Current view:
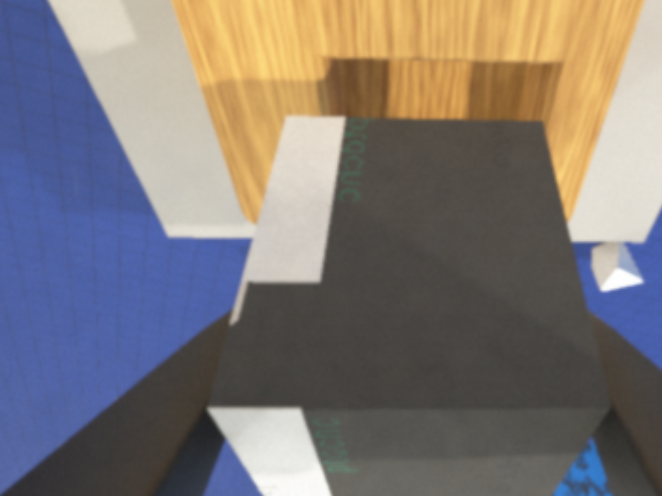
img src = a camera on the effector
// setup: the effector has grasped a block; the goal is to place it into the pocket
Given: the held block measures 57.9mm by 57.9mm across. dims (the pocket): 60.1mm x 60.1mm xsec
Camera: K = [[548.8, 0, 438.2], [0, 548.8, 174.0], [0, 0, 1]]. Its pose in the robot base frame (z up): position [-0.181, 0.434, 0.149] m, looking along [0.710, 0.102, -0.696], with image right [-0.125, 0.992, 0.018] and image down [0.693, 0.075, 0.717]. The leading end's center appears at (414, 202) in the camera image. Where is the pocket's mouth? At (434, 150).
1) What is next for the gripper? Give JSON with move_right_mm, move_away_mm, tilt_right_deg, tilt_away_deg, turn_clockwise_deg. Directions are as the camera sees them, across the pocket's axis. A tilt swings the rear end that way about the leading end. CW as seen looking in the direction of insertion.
{"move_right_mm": 5.6, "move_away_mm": 2.3, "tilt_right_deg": 0, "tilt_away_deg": 0, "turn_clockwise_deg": 0}
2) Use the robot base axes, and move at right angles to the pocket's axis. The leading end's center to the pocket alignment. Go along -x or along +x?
+x
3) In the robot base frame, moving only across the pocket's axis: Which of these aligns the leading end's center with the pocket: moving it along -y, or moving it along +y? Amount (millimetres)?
+y, 6 mm
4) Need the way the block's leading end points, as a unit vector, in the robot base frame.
[0.01, 0.00, -1.00]
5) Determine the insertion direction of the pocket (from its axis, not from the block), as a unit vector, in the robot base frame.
[0.00, 0.00, -1.00]
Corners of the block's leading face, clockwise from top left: (286, 115), (542, 120), (509, 267), (316, 265)
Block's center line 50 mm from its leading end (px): (412, 390)
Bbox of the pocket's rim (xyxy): [320, 62, 555, 216]
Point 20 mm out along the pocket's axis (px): (435, 201)
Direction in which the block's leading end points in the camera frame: [-0.02, -0.71, 0.70]
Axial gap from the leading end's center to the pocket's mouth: 23 mm
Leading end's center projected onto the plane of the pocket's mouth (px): (415, 144)
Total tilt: 0.4 deg
